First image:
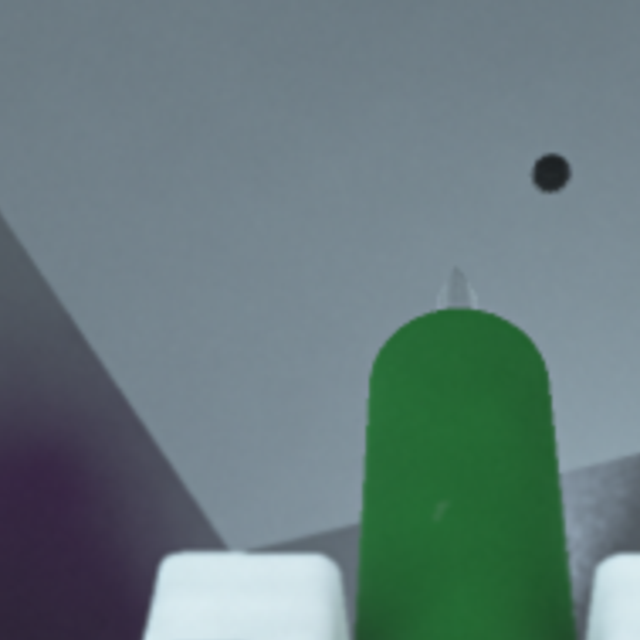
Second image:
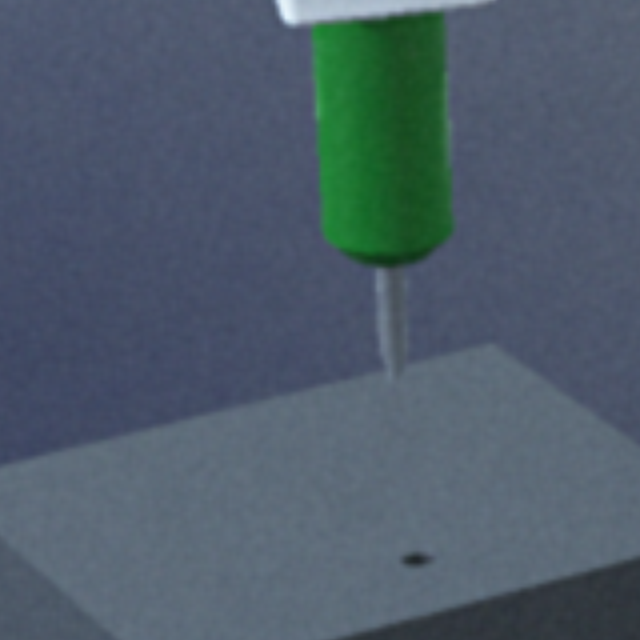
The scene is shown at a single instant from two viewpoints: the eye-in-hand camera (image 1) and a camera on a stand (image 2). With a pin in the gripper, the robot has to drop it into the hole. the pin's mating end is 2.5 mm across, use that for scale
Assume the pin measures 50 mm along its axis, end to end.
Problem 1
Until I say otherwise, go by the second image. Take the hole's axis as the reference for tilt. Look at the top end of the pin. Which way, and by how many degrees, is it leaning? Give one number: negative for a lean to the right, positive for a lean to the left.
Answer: -3.1°
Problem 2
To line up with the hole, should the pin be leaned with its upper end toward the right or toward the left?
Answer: Its upper end should be leaned toward the left.
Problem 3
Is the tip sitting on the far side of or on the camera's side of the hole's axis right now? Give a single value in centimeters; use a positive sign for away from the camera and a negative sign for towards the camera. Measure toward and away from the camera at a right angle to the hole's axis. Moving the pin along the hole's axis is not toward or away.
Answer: 0.7
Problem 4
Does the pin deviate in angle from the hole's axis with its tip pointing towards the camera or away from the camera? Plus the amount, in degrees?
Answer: Away, 0.8 deg
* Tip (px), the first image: [456, 269]
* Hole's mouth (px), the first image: [551, 174]
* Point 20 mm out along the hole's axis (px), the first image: [563, 331]
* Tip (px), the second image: [395, 388]
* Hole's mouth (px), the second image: [418, 558]
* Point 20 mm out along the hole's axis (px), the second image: [395, 344]
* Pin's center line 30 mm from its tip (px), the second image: [380, 60]
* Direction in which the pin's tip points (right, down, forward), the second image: [-0.01, 0.89, 0.46]
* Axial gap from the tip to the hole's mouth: 1.3 cm
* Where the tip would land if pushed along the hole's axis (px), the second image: [410, 527]
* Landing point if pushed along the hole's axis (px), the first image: [457, 170]
